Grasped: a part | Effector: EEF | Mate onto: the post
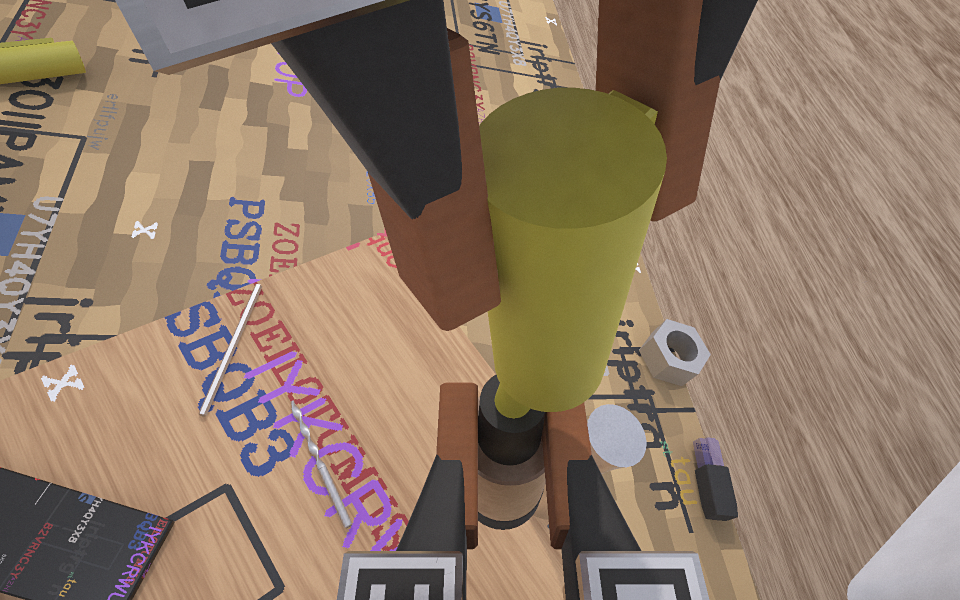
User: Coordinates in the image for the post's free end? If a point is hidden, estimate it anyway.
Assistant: (516, 373)
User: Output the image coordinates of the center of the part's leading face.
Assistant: (548, 360)
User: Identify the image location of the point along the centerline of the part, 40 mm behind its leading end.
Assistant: (562, 186)
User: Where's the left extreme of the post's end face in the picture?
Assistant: (504, 371)
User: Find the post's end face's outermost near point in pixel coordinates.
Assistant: (514, 384)
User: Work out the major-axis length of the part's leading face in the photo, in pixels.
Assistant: 110 px
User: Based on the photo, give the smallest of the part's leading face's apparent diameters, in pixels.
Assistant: 99 px
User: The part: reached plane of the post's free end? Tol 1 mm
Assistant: Yes
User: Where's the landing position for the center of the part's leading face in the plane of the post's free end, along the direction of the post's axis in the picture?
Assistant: (548, 362)
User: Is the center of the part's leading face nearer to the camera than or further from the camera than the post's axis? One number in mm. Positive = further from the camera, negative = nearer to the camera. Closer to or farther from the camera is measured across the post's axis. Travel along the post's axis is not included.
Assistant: 3
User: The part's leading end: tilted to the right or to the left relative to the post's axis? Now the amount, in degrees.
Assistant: Right, 4 deg
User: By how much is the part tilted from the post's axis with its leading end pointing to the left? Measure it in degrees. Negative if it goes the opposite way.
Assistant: -4
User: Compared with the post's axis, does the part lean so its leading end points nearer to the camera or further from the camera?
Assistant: Further
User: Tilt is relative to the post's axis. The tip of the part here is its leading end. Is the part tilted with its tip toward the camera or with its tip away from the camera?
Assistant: It's tilted 4° with its tip away from the camera.
